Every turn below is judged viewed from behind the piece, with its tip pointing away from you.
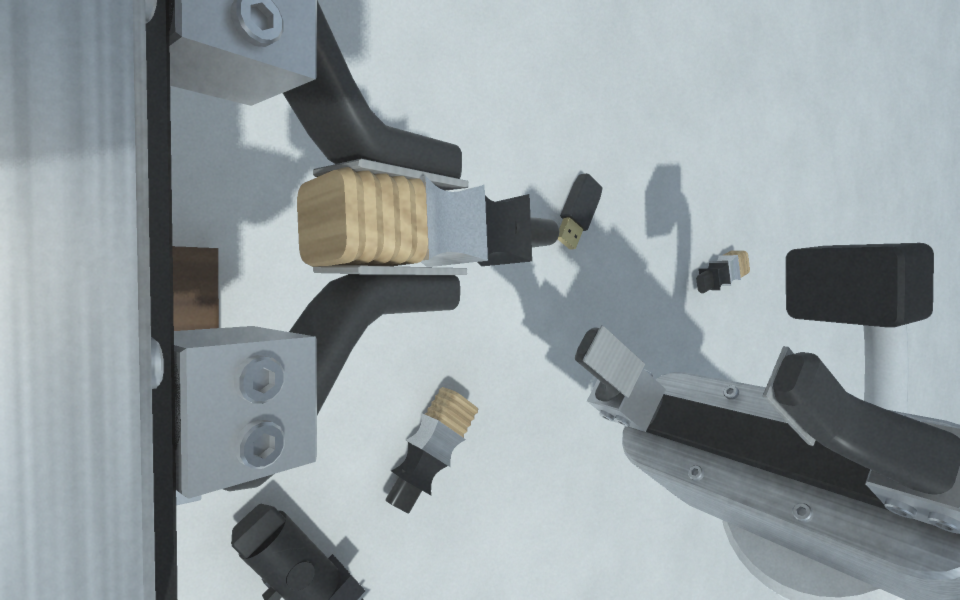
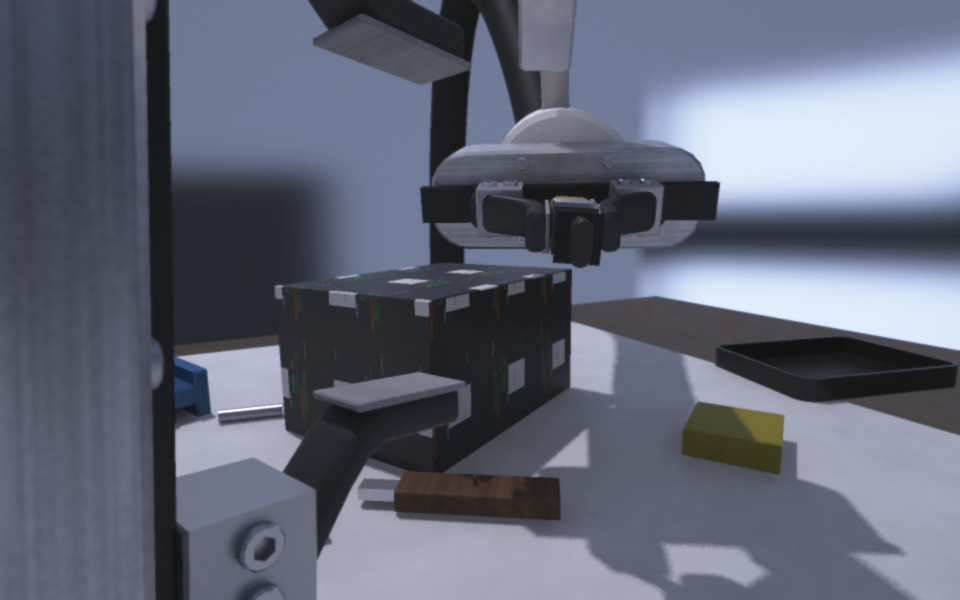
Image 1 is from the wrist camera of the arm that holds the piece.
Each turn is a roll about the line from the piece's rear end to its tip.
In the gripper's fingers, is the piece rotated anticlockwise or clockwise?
Anticlockwise
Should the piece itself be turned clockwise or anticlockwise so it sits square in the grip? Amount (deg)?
Clockwise, 4 degrees
